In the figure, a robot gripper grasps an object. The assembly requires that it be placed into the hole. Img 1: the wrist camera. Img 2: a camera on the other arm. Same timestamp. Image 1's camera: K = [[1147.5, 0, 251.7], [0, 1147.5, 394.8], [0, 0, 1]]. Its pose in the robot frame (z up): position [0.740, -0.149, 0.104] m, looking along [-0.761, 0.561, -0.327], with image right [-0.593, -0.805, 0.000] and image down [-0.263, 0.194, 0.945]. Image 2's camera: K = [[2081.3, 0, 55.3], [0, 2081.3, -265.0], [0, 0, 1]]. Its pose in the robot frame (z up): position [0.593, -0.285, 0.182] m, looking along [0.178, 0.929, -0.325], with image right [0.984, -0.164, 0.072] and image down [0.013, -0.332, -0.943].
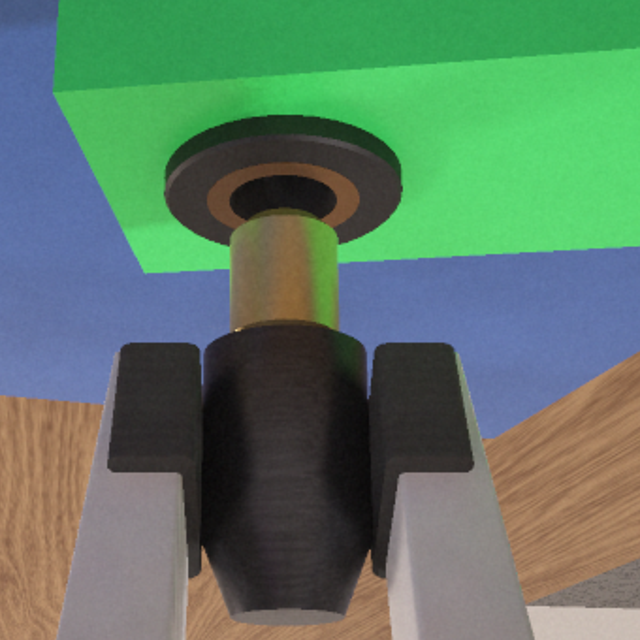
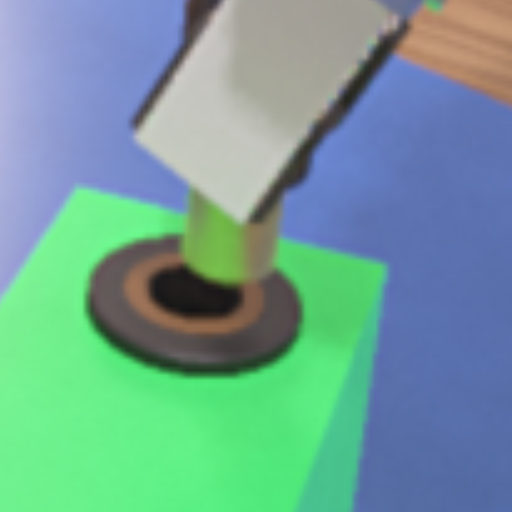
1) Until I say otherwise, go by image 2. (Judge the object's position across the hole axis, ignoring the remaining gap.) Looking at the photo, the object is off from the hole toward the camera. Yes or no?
Yes
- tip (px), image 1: [283, 226]
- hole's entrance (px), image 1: [283, 201]
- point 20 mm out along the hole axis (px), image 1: [284, 381]
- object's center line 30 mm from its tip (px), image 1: [286, 518]
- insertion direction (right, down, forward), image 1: [0.00, -0.94, 0.33]
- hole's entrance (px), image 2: [194, 292]
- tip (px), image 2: [227, 266]
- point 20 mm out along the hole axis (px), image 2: [211, 138]
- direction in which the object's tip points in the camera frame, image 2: [-0.07, 0.94, 0.33]
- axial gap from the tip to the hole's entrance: 4.7 mm
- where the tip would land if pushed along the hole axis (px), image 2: [223, 302]
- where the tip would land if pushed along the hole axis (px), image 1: [283, 184]
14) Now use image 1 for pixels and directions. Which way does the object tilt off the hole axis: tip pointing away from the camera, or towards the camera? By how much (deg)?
0°
